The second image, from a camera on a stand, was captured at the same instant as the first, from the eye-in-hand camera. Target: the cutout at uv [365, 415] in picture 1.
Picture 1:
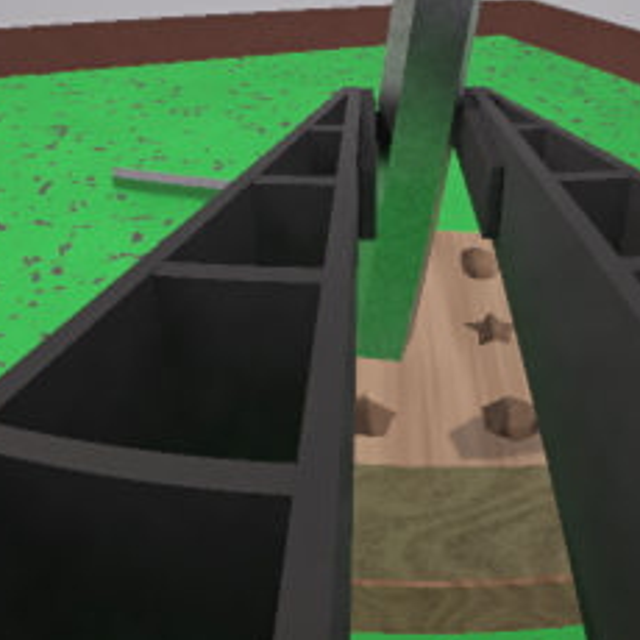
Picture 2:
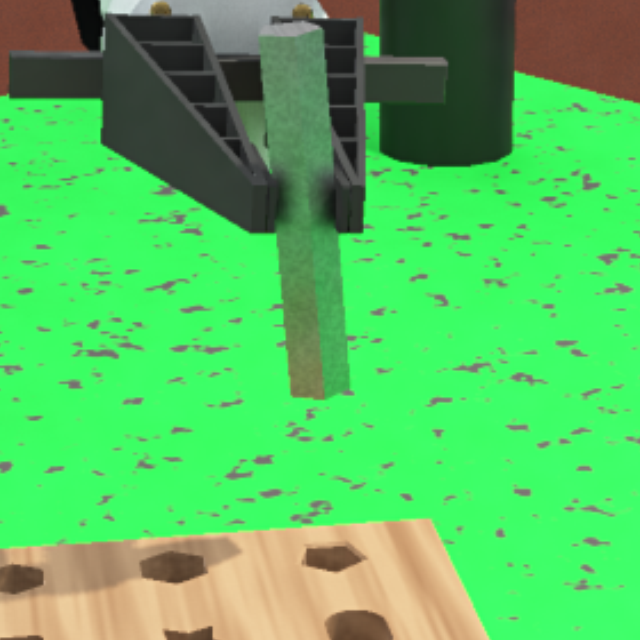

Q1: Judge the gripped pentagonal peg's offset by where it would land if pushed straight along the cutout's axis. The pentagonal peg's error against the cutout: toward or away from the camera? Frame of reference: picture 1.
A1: Toward
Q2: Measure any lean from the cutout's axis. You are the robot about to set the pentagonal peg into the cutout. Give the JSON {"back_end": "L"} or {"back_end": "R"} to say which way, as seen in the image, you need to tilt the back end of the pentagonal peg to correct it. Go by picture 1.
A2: {"back_end": "L"}
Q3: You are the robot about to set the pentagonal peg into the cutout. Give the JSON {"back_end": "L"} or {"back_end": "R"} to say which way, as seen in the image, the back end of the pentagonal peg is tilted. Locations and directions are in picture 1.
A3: {"back_end": "R"}
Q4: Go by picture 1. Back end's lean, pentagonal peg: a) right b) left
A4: a
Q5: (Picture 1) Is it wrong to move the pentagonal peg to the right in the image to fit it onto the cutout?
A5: Yes
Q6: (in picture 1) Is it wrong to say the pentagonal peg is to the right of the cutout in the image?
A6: No
